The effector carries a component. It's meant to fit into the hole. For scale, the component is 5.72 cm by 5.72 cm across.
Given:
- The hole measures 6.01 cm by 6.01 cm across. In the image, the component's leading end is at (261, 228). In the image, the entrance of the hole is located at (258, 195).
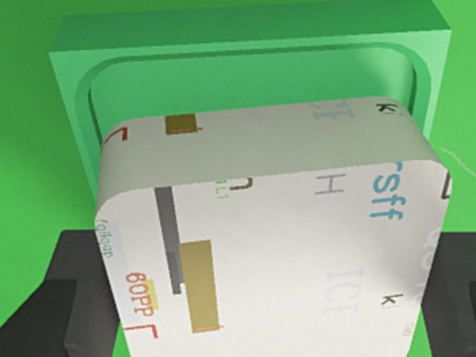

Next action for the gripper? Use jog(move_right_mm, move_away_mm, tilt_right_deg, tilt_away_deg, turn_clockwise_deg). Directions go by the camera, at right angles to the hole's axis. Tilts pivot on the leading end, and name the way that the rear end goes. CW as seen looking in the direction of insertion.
jog(0.1, -6.0, -6, 2, -1)
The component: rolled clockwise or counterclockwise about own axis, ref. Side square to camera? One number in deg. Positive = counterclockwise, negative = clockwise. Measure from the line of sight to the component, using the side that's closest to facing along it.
-9
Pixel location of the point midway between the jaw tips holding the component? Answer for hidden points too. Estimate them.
(272, 261)
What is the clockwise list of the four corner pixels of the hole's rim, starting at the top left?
(74, 70), (428, 50), (385, 281), (139, 298)
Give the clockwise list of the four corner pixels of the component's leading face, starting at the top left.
(93, 122), (415, 92), (376, 301), (144, 332)
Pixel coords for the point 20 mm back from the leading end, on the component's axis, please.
(278, 299)
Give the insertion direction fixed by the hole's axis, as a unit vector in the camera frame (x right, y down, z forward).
[-0.07, -0.70, 0.71]
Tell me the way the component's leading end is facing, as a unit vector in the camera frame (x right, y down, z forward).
[-0.16, -0.67, 0.72]
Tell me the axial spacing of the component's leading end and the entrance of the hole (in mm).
3.6 mm
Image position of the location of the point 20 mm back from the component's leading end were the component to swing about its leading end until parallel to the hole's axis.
(268, 303)
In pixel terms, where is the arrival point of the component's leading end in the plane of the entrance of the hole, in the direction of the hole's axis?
(260, 217)
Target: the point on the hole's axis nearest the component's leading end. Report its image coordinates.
(260, 207)
